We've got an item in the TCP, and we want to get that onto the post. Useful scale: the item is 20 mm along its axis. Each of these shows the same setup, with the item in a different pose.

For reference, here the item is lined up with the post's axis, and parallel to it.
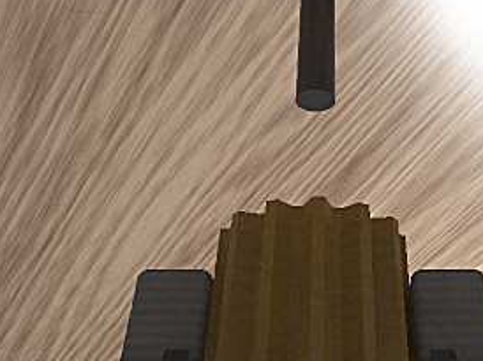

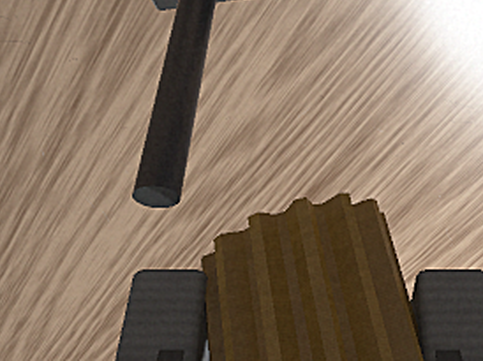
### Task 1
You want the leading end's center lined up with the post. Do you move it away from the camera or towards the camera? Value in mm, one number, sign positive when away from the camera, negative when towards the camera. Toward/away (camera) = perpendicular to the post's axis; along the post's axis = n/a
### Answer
-2.6
